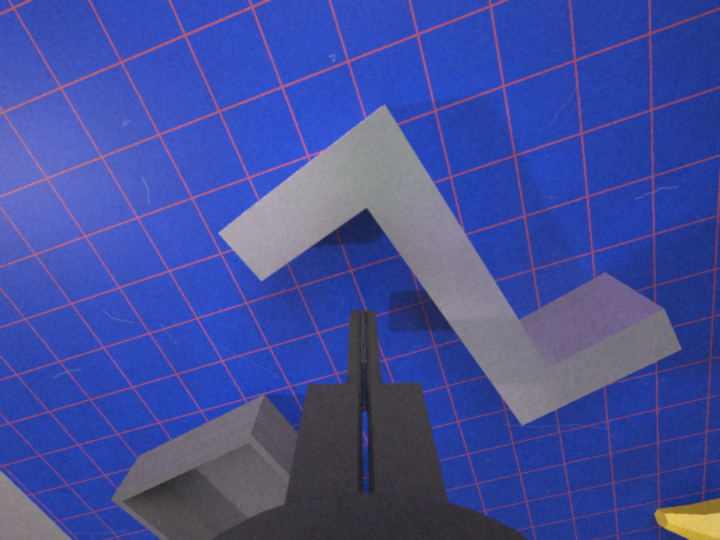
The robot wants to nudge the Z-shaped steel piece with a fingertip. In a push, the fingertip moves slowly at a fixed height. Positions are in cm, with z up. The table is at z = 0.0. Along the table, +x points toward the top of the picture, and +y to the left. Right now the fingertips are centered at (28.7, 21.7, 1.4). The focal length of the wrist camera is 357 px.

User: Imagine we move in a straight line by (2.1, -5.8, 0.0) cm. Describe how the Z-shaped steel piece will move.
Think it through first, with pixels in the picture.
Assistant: The push goes from (363, 329) to (500, 286).
In the picture, it goes mostly right.
The center of mass is at (454, 276).
The push's line passes below the center of mass.
Pushing right, below the center of mass, turns it counterclockwise.
Answer: It slides, and turns counterclockwise by about 10° (seen from above).
